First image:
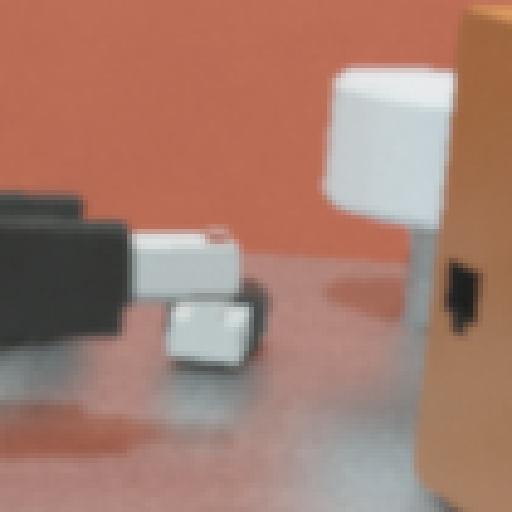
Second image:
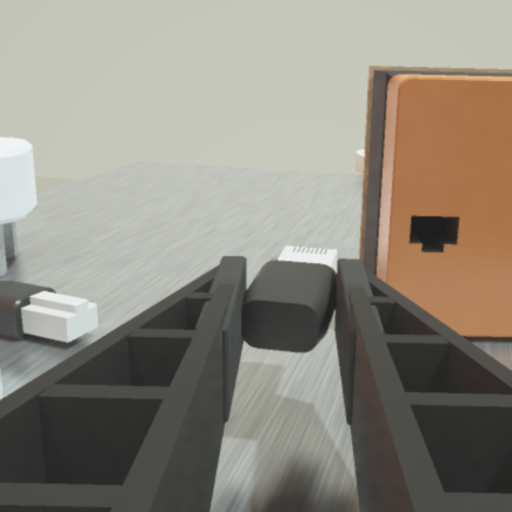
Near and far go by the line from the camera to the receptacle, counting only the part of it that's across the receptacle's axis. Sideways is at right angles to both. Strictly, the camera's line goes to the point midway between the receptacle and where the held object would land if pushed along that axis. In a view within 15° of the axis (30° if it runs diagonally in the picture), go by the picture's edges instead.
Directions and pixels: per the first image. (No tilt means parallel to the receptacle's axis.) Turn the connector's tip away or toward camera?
away

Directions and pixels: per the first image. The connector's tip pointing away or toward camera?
toward

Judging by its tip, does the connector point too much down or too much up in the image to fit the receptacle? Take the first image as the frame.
up

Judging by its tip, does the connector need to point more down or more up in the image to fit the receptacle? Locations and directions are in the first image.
down

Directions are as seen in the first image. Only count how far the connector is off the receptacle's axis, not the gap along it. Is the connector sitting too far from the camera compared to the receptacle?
Yes

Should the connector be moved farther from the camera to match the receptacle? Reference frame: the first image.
No

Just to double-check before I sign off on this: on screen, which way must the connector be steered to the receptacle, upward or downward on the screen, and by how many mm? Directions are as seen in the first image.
Downward, 3.0 mm

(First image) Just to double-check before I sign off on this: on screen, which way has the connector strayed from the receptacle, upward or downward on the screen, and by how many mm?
Upward, 3.0 mm
